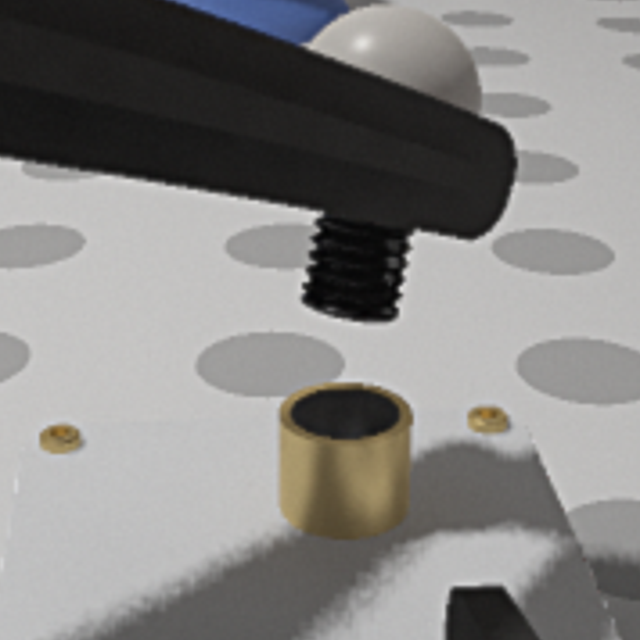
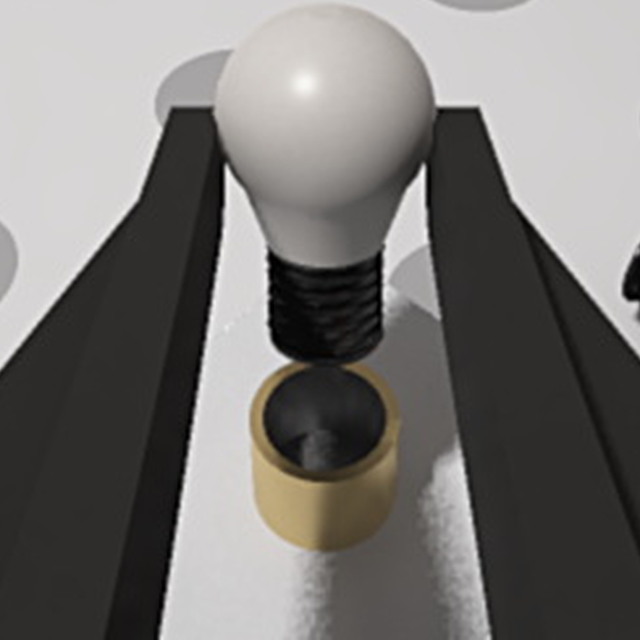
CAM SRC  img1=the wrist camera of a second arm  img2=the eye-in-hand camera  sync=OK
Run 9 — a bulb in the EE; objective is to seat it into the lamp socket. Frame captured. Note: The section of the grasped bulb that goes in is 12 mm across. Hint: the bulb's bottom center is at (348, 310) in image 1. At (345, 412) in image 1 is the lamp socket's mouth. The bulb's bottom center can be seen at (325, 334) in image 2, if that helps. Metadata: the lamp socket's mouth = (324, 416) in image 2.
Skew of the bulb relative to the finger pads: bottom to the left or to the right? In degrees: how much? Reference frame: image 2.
0 deg
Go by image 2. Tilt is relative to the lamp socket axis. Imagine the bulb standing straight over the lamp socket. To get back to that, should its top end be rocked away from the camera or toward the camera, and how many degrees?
Toward the camera, 15 degrees.
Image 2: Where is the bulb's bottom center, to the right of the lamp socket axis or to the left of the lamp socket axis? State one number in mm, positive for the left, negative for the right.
-0.1
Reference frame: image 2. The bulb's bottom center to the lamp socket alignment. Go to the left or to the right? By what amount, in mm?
0.1 mm left
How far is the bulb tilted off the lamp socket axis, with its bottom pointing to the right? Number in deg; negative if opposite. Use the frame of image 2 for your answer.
0
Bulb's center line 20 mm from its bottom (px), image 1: (380, 141)
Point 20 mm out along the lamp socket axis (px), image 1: (346, 258)
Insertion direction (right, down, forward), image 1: [0.04, 0.85, 0.52]
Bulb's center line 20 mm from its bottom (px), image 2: (325, 161)
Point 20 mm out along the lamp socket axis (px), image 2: (324, 294)
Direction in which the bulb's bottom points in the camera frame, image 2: [0.00, 0.92, 0.40]
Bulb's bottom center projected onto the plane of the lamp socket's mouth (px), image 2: (325, 414)
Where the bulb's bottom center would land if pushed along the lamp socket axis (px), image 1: (347, 411)
